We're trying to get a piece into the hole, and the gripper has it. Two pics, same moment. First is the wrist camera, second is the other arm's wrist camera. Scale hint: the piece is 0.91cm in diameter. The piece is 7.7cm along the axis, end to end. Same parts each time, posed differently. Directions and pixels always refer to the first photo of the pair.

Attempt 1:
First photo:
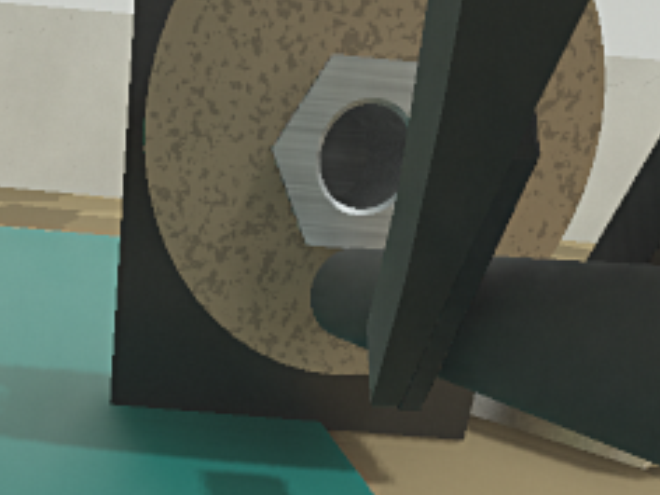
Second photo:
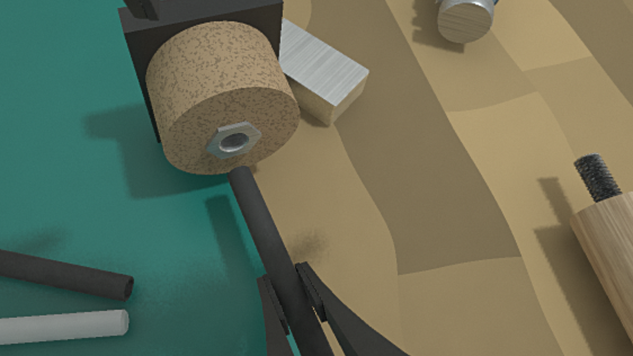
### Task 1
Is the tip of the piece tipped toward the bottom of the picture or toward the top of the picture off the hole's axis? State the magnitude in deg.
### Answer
3.8° down
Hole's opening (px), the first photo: [366, 157]
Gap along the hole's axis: 5.3 mm

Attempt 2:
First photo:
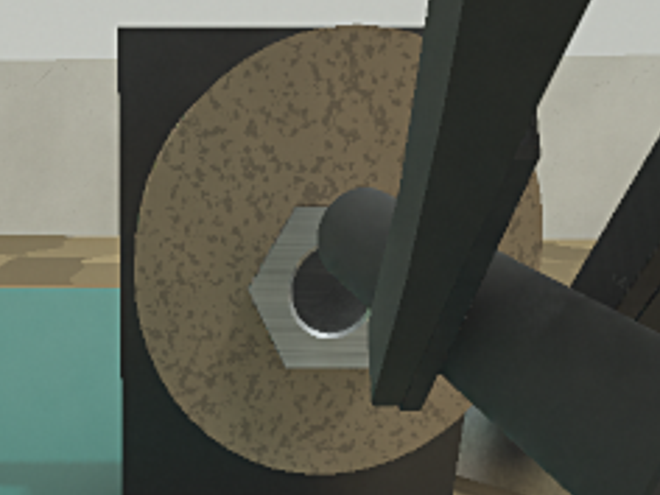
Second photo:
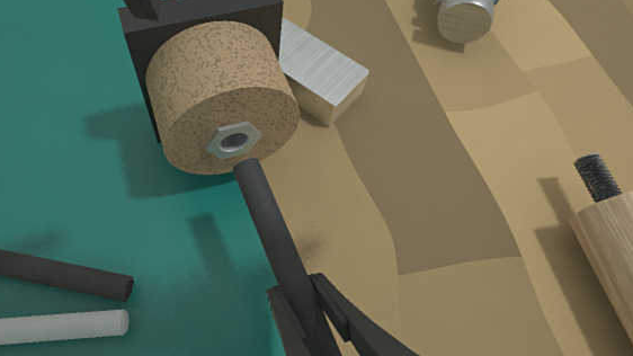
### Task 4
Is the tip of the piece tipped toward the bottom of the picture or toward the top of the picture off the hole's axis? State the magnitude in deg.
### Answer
4.8° up
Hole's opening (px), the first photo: [333, 290]
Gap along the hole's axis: 13.8 mm
